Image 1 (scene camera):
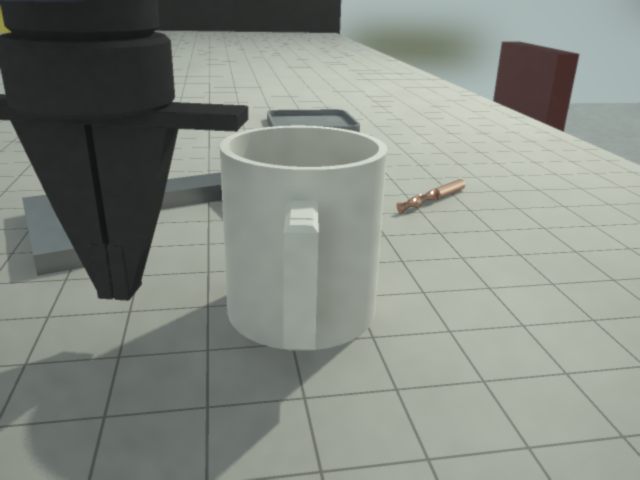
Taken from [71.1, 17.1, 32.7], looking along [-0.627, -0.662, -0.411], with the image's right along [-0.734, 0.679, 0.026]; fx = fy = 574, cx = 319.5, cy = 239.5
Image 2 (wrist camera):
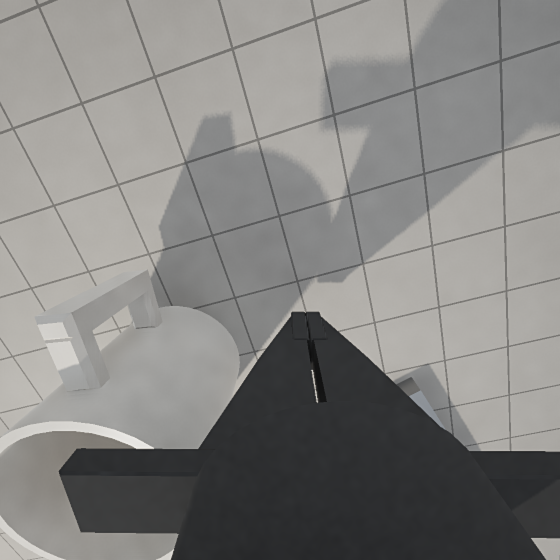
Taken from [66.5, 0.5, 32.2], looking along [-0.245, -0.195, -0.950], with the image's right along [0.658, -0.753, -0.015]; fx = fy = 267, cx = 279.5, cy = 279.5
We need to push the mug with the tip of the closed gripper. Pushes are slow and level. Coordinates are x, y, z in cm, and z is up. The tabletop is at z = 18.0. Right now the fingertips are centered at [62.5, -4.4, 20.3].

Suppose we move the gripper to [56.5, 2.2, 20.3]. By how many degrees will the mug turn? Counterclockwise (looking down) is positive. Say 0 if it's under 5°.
33

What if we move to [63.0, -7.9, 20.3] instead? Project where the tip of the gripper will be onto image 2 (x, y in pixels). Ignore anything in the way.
[362, 358]
